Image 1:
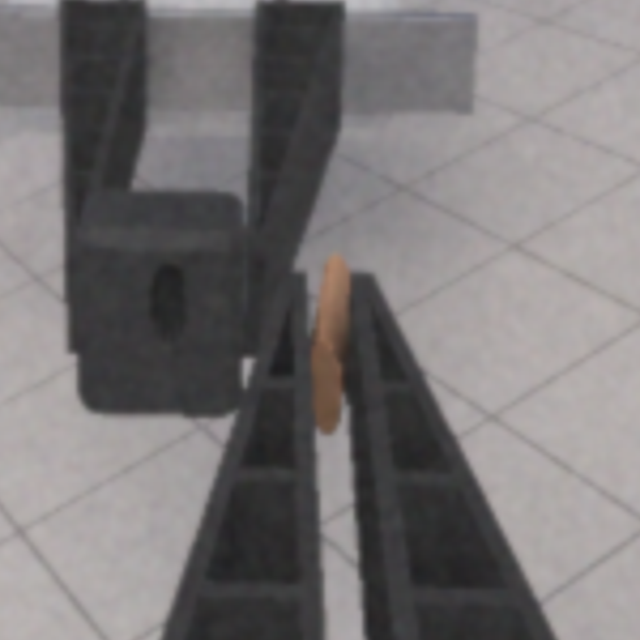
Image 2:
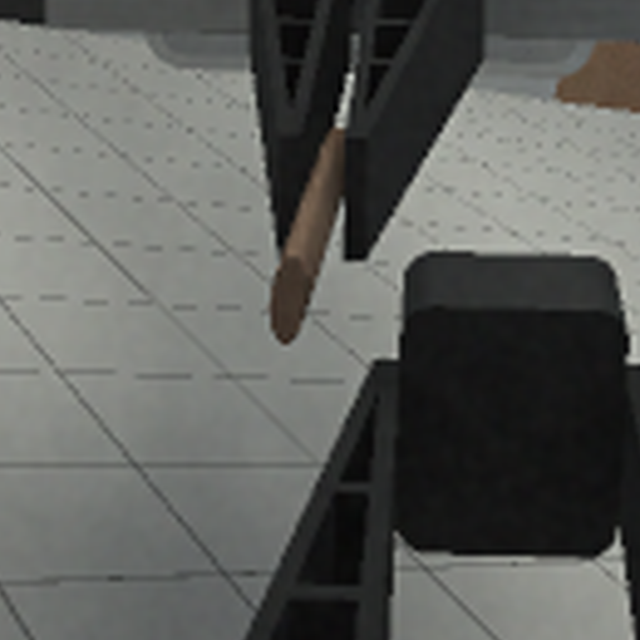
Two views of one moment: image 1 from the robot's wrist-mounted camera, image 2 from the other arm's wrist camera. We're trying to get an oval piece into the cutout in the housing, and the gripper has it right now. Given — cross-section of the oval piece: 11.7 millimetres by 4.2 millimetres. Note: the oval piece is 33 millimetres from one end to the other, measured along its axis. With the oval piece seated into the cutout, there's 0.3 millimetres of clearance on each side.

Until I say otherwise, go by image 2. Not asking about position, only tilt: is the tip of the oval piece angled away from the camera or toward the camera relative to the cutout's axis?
Away

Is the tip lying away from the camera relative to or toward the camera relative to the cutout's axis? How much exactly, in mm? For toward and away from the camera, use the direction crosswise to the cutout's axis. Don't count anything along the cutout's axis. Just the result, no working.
Toward, 1.2 mm

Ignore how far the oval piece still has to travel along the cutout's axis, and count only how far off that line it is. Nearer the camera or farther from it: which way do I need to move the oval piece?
Farther from it.

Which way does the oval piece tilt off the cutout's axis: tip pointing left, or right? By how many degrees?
Left, 5°

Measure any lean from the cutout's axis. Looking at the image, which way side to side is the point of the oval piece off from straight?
Left

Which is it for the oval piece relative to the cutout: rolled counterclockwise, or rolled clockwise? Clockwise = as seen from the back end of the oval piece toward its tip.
Counterclockwise

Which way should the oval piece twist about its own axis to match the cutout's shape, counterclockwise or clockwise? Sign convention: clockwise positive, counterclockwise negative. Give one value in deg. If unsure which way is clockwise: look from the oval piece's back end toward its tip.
+6

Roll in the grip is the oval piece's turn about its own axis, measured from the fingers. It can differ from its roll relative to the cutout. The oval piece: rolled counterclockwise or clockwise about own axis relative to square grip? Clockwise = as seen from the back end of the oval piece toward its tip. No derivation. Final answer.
Counterclockwise

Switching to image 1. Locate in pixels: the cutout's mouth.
(168, 305)

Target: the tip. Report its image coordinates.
(338, 295)

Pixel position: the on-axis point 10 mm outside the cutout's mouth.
(163, 339)

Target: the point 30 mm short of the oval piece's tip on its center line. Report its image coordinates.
(325, 379)

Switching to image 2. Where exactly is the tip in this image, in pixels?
(288, 302)

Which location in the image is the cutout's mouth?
(494, 331)

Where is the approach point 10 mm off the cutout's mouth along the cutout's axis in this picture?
(492, 293)

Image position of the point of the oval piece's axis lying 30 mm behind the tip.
(331, 176)

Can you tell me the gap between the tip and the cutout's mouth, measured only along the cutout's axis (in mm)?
0.9 mm

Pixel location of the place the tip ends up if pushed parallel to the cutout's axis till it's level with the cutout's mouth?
(287, 305)

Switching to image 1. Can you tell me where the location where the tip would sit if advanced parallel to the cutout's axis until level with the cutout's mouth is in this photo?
(338, 292)

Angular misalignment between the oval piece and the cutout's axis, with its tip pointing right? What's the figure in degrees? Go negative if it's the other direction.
+5
